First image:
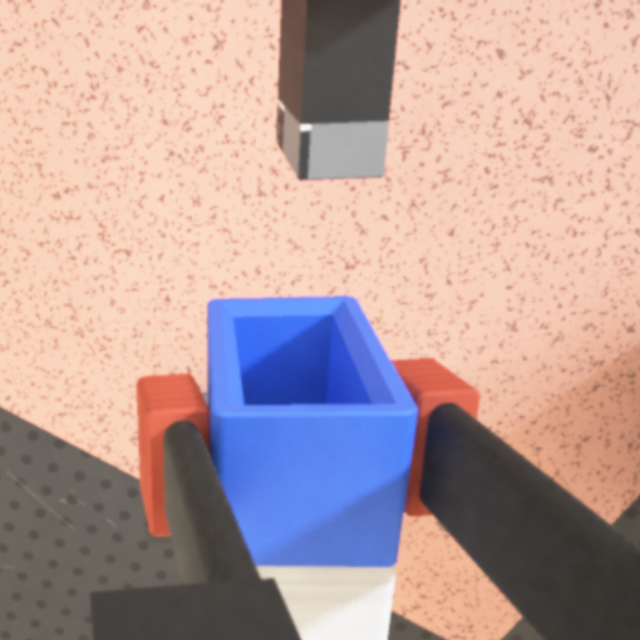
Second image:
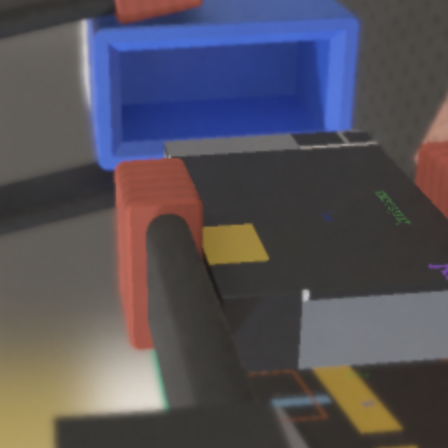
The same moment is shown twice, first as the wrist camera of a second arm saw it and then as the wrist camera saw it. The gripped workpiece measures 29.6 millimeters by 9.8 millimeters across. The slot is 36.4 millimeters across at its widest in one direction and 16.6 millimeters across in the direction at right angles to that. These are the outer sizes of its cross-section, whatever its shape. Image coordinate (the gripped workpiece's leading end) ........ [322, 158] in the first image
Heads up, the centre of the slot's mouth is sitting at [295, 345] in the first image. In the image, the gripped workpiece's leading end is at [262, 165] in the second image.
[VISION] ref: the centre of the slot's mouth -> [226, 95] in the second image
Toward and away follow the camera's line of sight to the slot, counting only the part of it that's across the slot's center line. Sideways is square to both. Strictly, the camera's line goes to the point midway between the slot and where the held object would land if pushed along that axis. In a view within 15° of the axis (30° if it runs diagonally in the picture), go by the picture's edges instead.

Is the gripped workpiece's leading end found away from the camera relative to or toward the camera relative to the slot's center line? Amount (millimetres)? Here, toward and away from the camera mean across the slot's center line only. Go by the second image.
away, 2.3 mm
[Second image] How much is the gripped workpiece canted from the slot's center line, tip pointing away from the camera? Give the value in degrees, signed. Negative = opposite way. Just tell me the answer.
0
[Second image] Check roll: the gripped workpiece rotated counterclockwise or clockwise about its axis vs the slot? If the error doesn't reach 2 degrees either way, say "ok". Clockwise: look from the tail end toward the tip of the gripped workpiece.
ok
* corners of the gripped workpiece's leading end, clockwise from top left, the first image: [275, 143], [342, 140], [383, 178], [297, 181]
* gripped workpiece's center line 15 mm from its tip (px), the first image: [330, 33]
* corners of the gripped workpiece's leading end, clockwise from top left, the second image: [163, 140], [363, 128], [358, 189], [164, 202]
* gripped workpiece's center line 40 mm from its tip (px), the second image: [344, 302]
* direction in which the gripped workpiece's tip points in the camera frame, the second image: [-0.07, -0.43, 0.90]
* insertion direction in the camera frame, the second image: [-0.07, -0.43, 0.90]
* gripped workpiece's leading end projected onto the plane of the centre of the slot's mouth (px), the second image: [228, 108]
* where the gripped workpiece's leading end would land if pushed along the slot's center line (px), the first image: [311, 343]
